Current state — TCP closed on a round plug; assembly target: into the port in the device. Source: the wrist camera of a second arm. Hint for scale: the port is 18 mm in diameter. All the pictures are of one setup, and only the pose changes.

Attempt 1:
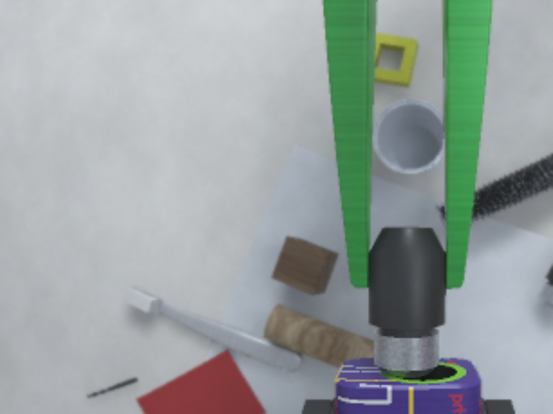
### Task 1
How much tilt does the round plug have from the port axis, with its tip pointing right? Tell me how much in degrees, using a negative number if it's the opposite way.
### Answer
0

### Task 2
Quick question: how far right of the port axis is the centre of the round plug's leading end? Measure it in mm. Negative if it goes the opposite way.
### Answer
-4.4

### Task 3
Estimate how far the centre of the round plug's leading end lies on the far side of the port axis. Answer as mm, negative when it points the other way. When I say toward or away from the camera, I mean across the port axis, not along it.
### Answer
-0.3
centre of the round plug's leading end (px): (406, 371)
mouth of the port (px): (423, 372)

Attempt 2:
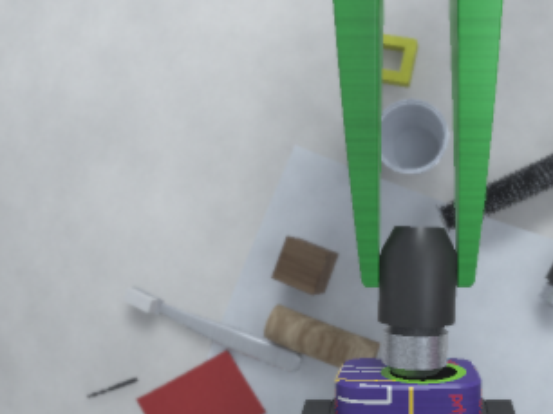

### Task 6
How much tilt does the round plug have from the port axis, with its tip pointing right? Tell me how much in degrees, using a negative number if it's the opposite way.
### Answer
-2

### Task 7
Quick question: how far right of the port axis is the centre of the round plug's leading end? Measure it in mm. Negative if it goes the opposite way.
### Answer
-2.4

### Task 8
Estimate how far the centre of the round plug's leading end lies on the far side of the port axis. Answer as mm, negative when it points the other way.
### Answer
-1.0
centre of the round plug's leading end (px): (414, 371)
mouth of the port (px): (423, 372)

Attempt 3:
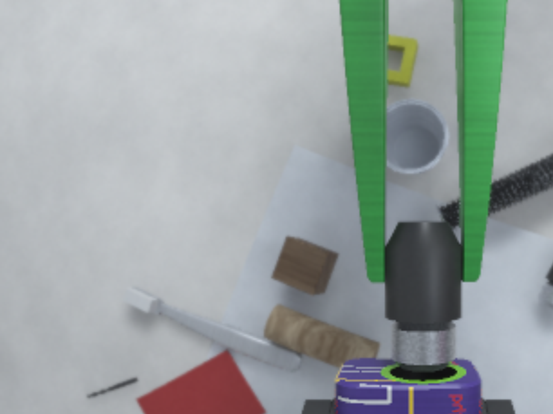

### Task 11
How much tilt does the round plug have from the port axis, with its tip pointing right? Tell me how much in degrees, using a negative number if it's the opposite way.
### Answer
0

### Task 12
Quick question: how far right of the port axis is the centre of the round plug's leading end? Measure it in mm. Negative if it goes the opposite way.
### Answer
0.0

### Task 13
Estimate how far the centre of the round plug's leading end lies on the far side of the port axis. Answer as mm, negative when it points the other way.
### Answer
0.0
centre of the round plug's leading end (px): (423, 366)
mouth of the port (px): (423, 372)

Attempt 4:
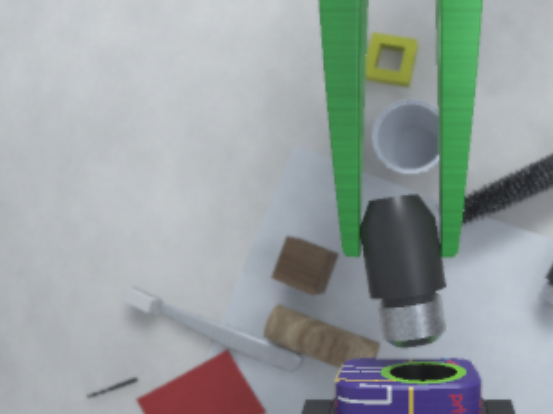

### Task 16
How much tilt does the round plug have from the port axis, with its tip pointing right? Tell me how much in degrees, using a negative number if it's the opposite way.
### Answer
+9

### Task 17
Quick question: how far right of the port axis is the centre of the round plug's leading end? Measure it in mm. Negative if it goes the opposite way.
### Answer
-2.0

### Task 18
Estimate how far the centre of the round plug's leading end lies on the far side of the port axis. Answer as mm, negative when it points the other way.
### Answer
-0.1
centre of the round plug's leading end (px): (416, 341)
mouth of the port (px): (423, 372)

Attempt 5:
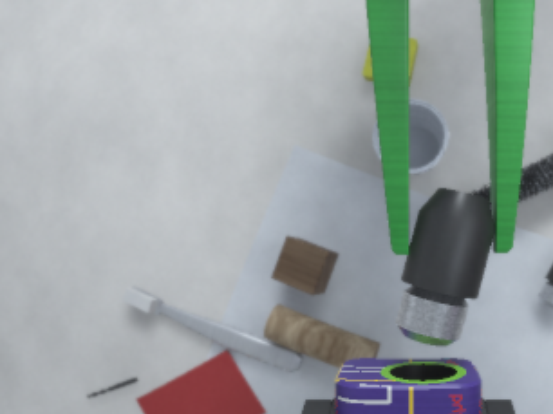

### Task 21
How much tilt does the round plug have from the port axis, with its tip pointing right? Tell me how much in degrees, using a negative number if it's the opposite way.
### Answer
-14

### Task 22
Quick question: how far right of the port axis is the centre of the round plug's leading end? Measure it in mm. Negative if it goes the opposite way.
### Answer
+0.6

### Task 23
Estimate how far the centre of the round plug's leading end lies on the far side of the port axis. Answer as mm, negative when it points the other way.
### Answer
-4.1
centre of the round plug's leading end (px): (425, 339)
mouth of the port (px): (423, 372)

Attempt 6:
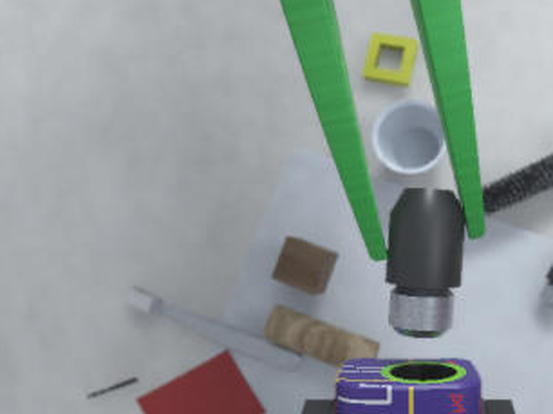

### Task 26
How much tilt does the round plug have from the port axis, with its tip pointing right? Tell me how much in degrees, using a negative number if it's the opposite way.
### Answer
-4

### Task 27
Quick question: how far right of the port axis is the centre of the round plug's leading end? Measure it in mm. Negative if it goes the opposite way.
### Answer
-1.0

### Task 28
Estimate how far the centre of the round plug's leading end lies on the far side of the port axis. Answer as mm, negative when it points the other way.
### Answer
+2.2
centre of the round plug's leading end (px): (419, 333)
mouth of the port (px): (423, 372)

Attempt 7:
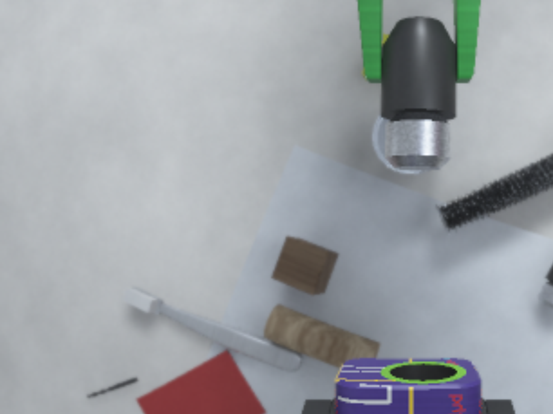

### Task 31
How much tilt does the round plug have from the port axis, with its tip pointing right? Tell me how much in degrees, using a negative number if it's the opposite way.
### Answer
-1

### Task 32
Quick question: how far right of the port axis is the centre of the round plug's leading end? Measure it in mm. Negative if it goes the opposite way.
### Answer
-1.5

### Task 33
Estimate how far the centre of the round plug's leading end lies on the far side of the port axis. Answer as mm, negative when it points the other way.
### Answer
-3.9
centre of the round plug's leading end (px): (417, 168)
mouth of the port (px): (423, 372)

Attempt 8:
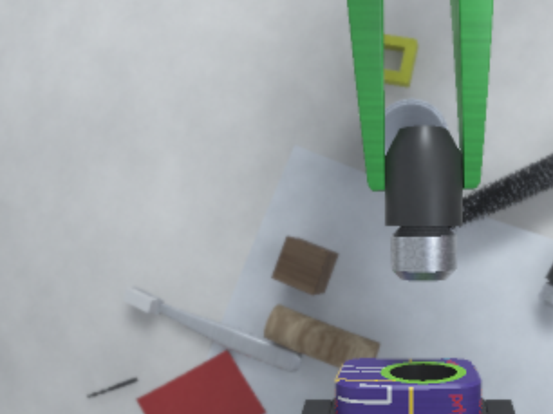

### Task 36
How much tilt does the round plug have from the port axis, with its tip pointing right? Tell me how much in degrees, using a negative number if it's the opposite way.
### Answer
0

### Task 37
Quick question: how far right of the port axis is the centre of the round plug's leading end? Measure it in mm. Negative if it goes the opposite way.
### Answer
+0.2

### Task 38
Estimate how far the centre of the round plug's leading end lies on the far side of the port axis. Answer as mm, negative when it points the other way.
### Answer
-2.7
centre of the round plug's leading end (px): (424, 279)
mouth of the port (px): (423, 372)
